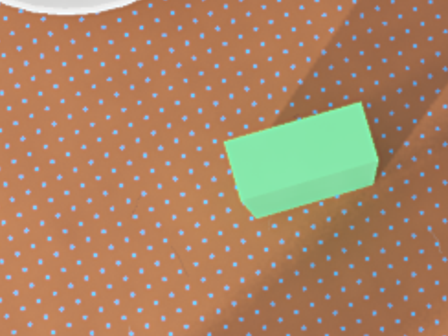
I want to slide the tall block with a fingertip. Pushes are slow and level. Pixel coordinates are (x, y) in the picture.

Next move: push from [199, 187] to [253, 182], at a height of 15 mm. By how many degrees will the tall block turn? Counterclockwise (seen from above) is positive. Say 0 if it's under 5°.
0
